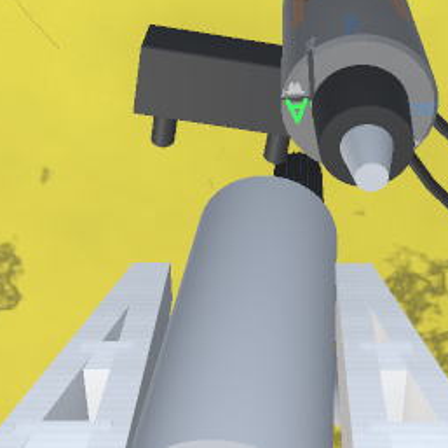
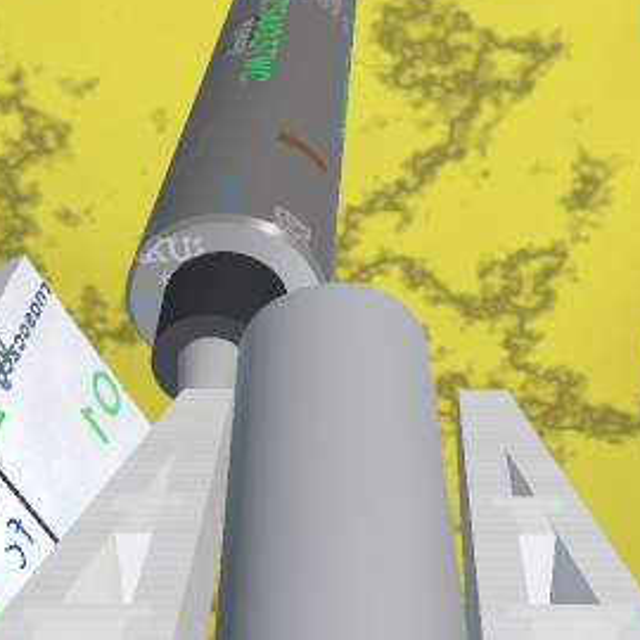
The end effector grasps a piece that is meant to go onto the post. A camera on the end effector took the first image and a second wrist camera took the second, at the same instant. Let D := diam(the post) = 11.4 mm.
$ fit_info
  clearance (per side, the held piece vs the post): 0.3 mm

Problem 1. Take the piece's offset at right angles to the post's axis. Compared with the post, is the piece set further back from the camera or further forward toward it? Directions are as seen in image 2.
Further forward
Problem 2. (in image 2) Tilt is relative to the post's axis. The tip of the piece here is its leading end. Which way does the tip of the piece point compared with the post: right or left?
Left
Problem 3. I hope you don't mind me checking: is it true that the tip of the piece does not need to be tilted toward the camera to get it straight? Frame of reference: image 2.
Yes
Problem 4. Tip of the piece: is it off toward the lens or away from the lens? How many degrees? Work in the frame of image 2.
Toward the lens, 3°
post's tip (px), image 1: (371, 177)
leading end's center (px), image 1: (267, 234)
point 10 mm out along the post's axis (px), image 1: (383, 247)
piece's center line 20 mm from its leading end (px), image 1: (242, 396)
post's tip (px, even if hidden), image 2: (201, 411)
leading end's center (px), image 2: (333, 353)
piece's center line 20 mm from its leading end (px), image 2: (340, 607)
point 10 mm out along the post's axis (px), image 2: (177, 518)
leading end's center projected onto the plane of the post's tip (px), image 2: (334, 345)
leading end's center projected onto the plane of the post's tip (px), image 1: (267, 229)
